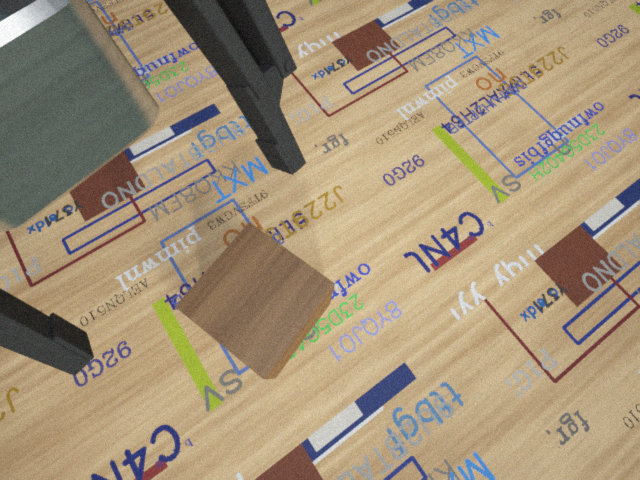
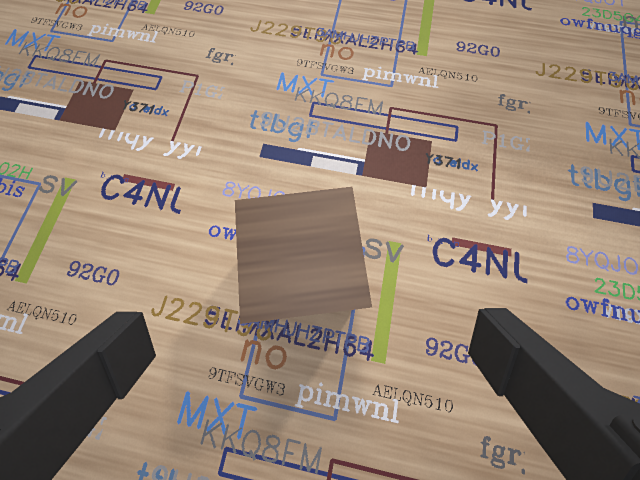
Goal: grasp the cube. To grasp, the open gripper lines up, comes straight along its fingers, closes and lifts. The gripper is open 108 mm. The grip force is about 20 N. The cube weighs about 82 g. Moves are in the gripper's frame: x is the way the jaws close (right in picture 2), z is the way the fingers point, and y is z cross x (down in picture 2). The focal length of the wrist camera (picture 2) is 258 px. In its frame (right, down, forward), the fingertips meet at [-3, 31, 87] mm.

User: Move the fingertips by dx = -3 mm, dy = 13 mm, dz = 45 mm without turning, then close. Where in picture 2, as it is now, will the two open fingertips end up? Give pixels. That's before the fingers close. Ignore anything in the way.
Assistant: [204, 294] and [413, 291]

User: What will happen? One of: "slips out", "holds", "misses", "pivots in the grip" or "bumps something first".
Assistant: holds

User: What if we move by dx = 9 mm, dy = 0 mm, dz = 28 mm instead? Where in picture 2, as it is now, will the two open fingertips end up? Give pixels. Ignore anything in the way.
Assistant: [209, 289] and [457, 286]

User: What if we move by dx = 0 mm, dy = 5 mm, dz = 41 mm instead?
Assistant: [204, 283] and [424, 280]

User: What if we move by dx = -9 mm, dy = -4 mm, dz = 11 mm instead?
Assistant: [142, 303] and [433, 300]

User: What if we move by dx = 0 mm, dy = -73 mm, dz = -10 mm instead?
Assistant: [27, 74] and [575, 65]

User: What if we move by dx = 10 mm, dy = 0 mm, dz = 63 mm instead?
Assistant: [237, 255] and [429, 253]

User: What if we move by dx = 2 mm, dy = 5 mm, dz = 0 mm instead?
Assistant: [159, 346] and [474, 344]

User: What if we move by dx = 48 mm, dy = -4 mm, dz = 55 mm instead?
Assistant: [303, 255] and [509, 253]
